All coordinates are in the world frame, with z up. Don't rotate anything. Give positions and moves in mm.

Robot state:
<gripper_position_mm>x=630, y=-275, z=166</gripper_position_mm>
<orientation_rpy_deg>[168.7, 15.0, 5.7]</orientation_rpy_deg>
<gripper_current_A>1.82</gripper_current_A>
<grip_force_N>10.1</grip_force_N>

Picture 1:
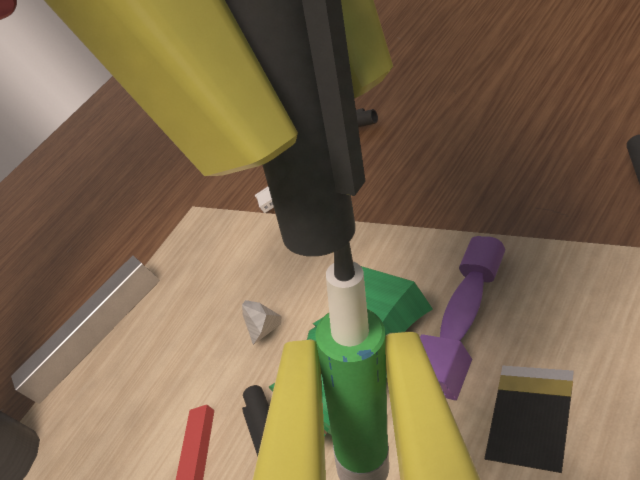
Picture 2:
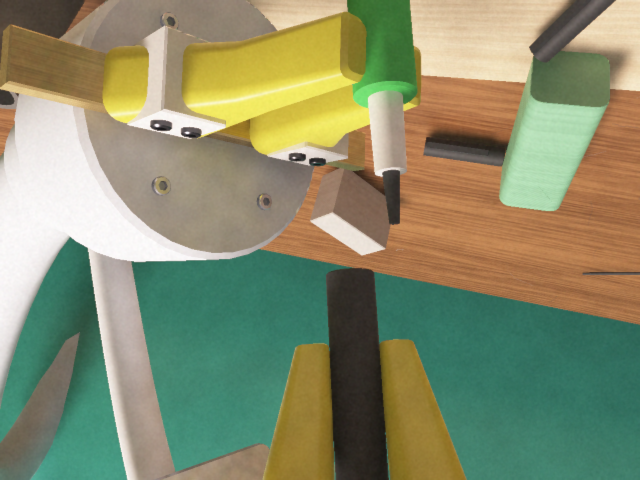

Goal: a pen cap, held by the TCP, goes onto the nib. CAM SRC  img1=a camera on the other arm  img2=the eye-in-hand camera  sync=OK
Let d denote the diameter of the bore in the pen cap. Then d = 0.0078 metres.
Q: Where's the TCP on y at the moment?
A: -275 mm

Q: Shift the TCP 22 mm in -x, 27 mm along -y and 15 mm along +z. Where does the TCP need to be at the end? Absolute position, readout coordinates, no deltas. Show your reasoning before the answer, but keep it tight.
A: Now at x=630, y=-275, z=166
Move by x=-22, y=-27, z=15
x: 630 - 22 = 608
y: -275 - 27 = -302
z: 166 + 15 = 181
So: x=608, y=-302, z=181

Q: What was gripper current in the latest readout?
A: 1.82 A
